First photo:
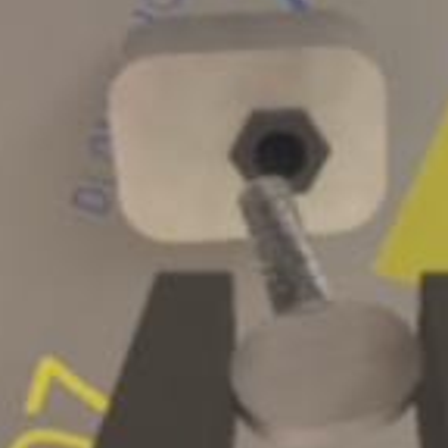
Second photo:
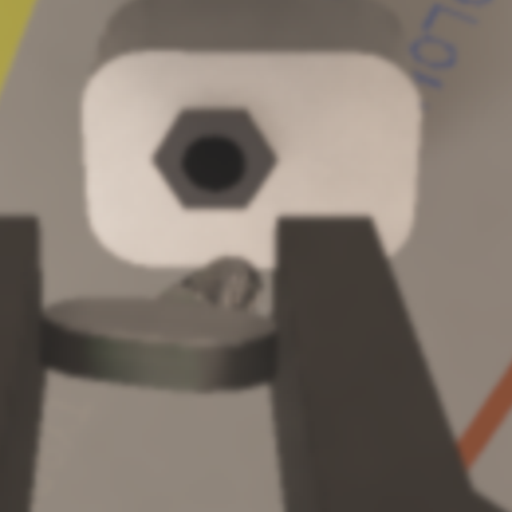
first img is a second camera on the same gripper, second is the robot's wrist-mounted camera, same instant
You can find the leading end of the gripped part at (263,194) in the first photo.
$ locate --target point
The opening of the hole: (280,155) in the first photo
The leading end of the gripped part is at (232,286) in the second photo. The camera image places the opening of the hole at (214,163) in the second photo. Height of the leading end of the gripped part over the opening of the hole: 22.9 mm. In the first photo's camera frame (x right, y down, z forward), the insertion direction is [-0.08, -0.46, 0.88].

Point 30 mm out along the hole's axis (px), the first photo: (289,244)
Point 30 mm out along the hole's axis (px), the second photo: (202,289)
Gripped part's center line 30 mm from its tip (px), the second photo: (159,339)
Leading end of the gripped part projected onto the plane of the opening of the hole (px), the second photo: (237,191)
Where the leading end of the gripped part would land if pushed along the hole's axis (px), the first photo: (259,132)
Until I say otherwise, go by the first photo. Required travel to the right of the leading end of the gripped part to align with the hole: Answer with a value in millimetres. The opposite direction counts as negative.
3.0
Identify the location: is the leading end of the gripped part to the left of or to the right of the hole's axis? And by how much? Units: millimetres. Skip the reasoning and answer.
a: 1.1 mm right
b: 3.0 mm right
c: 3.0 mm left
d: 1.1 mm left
c
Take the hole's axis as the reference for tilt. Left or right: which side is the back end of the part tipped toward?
Right
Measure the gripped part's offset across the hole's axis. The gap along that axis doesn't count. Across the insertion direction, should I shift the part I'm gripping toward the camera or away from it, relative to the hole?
I should shift it away from the camera.
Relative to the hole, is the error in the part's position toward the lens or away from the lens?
Toward the lens
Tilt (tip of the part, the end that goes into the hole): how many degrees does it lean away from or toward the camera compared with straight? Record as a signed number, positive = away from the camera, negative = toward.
-23°
